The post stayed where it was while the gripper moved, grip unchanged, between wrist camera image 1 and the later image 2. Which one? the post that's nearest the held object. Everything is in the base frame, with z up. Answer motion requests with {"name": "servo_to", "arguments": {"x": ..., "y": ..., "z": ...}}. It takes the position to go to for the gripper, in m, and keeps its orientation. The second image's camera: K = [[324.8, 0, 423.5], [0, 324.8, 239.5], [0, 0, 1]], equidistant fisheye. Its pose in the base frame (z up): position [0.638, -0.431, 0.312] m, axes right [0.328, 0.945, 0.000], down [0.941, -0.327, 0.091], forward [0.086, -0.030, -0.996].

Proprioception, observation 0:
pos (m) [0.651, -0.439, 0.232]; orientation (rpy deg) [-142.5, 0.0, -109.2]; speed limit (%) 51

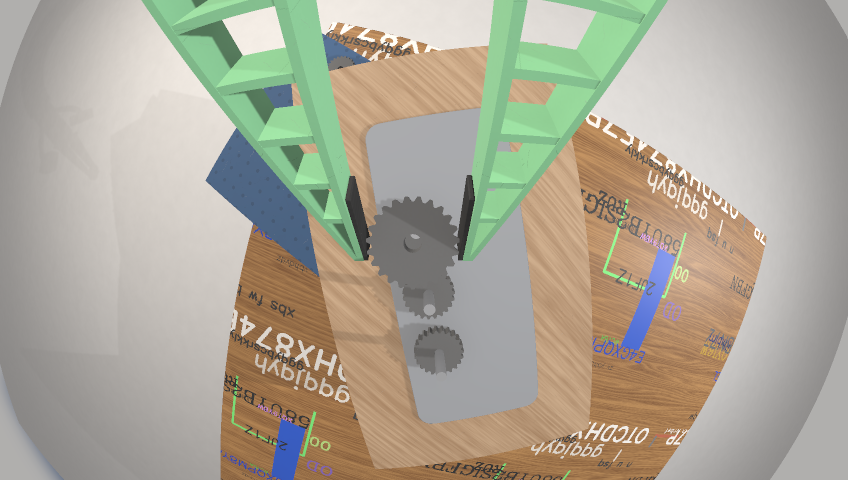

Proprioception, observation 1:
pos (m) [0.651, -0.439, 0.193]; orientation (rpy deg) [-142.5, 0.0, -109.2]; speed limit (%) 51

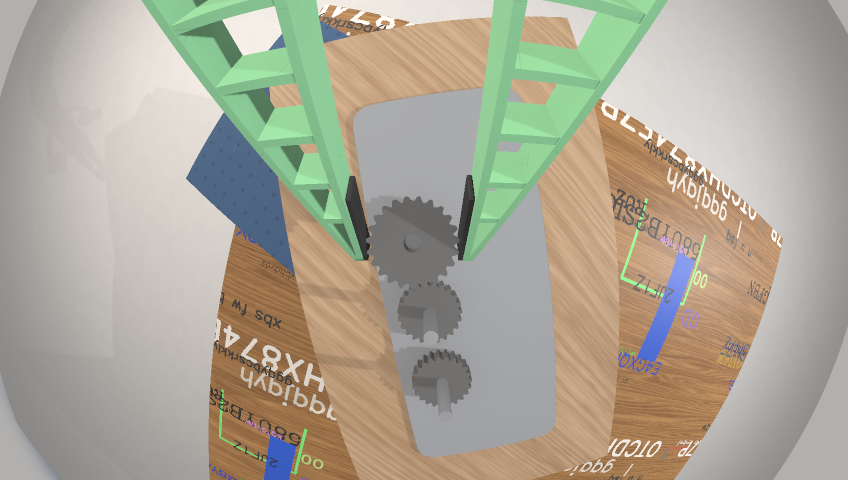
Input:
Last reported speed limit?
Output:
51%

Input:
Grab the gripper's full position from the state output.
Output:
[0.651, -0.439, 0.193]
